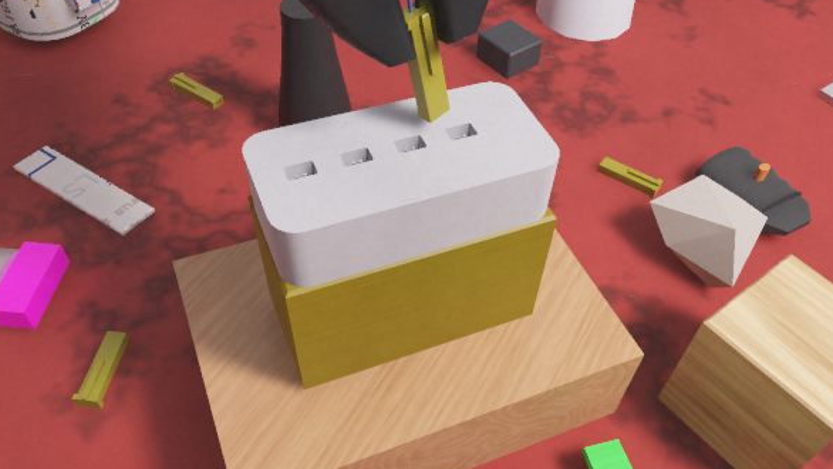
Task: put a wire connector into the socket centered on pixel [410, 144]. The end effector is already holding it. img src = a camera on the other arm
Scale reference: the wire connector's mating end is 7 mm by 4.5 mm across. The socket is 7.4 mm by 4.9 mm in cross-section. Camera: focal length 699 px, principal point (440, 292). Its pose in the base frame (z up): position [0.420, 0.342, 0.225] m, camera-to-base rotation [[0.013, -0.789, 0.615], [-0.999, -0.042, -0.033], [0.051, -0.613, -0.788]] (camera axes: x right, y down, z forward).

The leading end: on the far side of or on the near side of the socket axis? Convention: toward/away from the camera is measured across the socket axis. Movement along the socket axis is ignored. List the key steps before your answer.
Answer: Leading end at (434, 113), socket at (410, 144)
Gap along the axis ≈ 3.6 mm
Pushed straight in, it lands at (434, 124)
Its miss has a component of 20.2 px to the far side
Scale that way ≈ 2.57 px/mm
Offset = 20.2 / 2.57 = 7.9 mm
So: Far side
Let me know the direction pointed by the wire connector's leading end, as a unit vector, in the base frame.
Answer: [0.01, -0.20, -0.98]
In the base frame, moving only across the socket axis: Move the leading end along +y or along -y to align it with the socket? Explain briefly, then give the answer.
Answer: Move right ≈ -5.9 mm, along [0.00, -1.00, 0.00]
Move to the far side ≈ -7.8 mm, along [1.00, 0.00, 0.00]
y: -5.9 × -1.0 + -7.8 × 0.0 = 5.9 mm
So: +y
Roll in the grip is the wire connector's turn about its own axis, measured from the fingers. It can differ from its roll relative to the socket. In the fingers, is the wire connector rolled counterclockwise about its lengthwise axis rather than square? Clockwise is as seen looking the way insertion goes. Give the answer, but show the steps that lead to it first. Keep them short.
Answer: Across its leading end, its midline runs from (424, 120) to (445, 106)
Square in the fingers, that would run from (422, 118) to (447, 108)
So it's rolled about 17° counterclockwise
So: Yes
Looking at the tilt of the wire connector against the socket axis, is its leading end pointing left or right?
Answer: Right
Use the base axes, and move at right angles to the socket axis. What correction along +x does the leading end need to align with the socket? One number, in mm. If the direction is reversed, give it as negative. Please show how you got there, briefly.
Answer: Move right ≈ -5.9 mm, along [0.00, -1.00, 0.00]
Move to the far side ≈ -7.8 mm, along [1.00, 0.00, 0.00]
x: -5.9 × 0.0 + -7.8 × 1.0 = -7.8 mm
So: -7.8
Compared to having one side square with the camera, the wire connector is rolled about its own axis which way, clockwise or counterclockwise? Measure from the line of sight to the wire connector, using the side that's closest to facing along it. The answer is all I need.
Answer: Counterclockwise
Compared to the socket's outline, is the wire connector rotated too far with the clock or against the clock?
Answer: against
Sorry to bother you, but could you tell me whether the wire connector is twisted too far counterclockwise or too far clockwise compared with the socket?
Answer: Counterclockwise
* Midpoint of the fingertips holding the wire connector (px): (423, 46)
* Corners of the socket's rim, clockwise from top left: (392, 141), (420, 134), (427, 146), (399, 153)
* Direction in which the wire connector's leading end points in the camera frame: [0.15, 0.60, 0.78]
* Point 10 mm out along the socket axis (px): (410, 111)
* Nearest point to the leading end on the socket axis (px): (410, 132)
